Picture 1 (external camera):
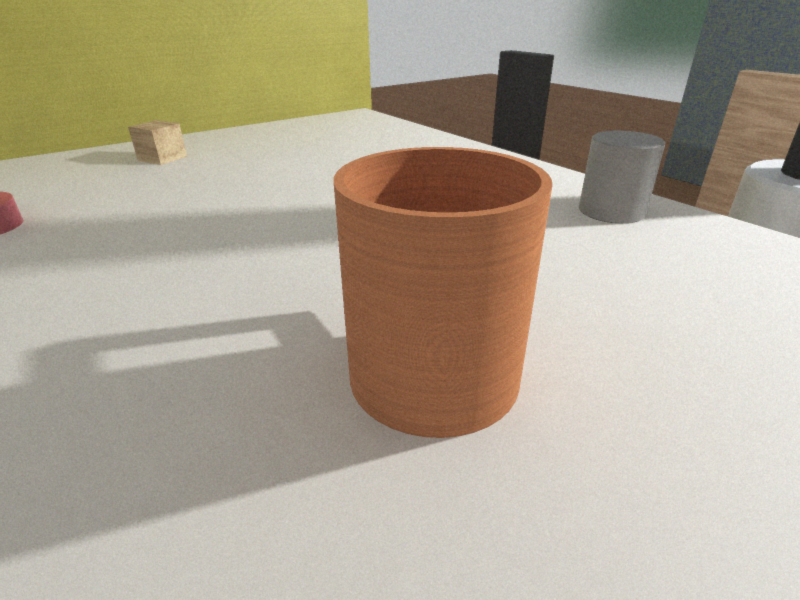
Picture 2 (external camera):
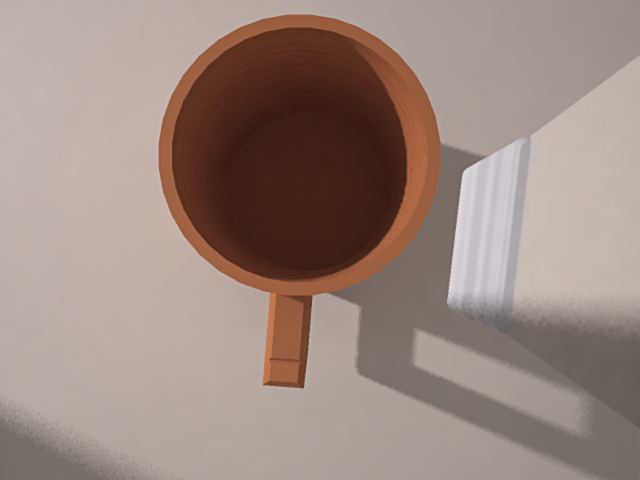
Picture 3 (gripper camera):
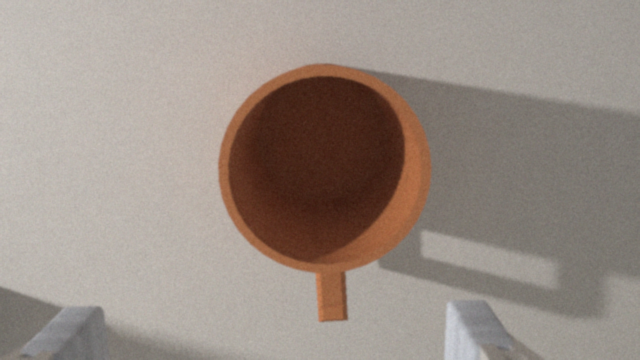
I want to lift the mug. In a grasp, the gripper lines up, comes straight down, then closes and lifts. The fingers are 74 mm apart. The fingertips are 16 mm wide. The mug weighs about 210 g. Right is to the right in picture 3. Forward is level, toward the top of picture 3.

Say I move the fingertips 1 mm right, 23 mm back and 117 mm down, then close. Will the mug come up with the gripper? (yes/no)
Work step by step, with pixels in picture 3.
Open fingertips: [220, 247] and [380, 244]
Their height above the table: 44 mm
Way in: clear.
The fingers overlap it by 46 mm from their tips.
Width at the pads: 11 mm
Once gripped, the pads press on it head-on.
Weight: about 210 g
Center of mass: [324, 162], 34 mm horizontally from the middle of where it's gripped
The pads can hold that.
Answer: yes

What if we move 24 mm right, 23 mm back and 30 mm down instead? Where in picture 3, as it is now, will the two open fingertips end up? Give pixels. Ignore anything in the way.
[241, 357] and [495, 353]

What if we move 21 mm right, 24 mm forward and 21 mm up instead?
[166, 286] and [606, 279]

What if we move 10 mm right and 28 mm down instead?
[188, 286] and [456, 282]
